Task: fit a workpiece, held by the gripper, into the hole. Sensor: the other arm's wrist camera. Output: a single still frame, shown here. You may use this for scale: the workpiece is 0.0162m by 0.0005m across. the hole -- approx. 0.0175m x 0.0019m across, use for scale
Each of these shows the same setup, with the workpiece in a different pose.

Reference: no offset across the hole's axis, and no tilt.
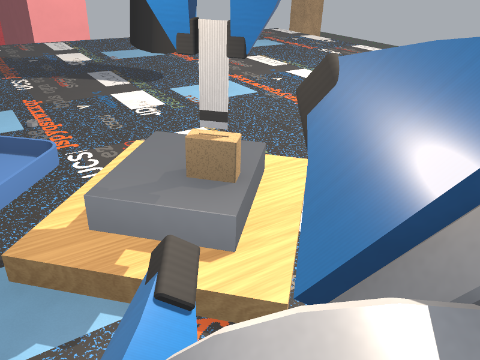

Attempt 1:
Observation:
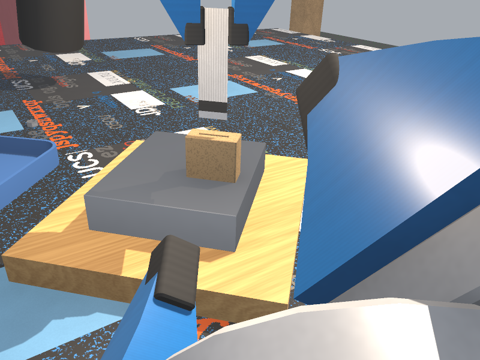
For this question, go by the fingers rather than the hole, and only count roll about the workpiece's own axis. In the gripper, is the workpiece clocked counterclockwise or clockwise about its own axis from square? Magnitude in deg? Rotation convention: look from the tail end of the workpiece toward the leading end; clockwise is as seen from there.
clockwise, 20°
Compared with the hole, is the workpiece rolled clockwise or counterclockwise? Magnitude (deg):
0°
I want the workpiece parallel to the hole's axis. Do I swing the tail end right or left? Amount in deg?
0°
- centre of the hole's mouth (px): [213, 134]
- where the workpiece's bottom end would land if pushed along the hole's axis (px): [212, 134]

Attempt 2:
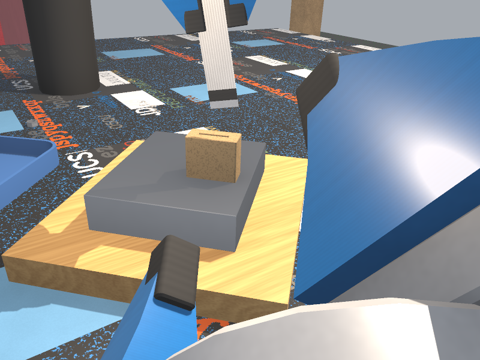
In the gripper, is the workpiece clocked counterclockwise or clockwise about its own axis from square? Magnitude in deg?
clockwise, 23°
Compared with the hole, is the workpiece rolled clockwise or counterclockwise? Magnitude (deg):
clockwise, 3°
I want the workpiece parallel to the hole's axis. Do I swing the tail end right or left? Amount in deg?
right, 9°
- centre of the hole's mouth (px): [213, 134]
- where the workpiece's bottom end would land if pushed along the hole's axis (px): [224, 135]

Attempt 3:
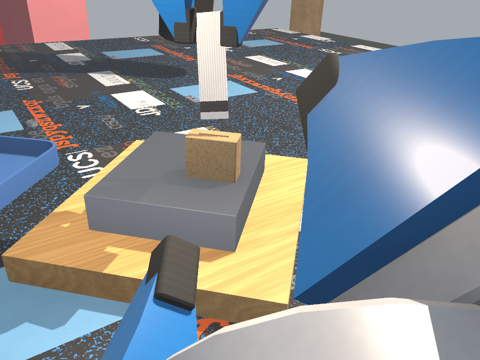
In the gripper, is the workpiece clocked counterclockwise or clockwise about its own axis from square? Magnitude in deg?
counterclockwise, 5°
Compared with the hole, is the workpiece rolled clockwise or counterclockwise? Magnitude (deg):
counterclockwise, 1°
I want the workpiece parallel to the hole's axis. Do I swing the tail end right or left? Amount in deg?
right, 3°
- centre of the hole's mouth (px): [213, 134]
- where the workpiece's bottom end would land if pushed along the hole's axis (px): [214, 133]

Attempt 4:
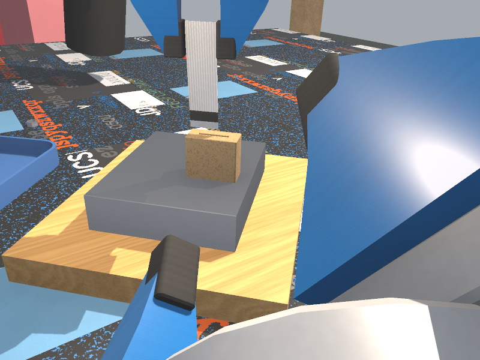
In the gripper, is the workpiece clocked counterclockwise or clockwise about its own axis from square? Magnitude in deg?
clockwise, 10°
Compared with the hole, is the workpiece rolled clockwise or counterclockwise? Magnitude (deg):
counterclockwise, 1°
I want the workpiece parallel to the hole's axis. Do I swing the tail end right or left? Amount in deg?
right, 2°
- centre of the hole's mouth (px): [213, 134]
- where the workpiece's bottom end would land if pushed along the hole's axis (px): [204, 134]

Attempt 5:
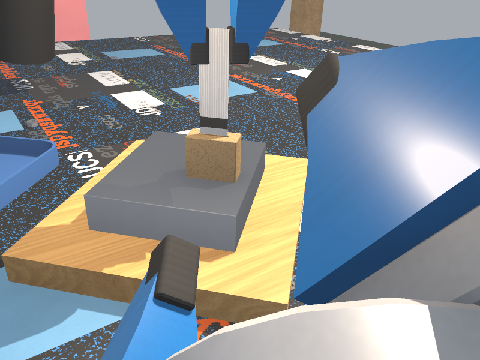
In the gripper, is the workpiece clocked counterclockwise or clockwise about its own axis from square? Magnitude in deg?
clockwise, 25°
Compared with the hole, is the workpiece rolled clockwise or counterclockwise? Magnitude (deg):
0°
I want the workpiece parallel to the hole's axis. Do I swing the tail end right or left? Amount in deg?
0°
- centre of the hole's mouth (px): [213, 134]
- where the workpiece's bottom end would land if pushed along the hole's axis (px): [213, 134]

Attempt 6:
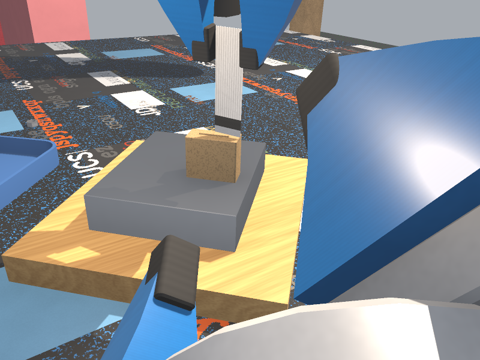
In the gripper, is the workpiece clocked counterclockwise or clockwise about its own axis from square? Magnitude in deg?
clockwise, 4°
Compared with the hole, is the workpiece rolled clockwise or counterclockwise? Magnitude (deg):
clockwise, 15°
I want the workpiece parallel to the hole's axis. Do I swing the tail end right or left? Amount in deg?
0°
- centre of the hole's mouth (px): [213, 134]
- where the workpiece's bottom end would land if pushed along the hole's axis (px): [227, 136]

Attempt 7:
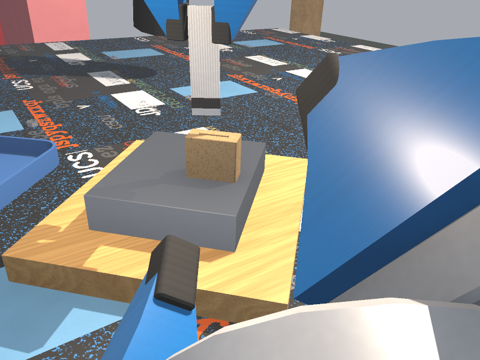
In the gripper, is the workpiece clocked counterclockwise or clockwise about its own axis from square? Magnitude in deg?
counterclockwise, 11°
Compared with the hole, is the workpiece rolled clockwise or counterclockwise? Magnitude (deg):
counterclockwise, 9°
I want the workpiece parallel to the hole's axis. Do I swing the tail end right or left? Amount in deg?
right, 1°
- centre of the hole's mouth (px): [213, 134]
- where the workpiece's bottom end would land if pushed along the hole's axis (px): [206, 132]
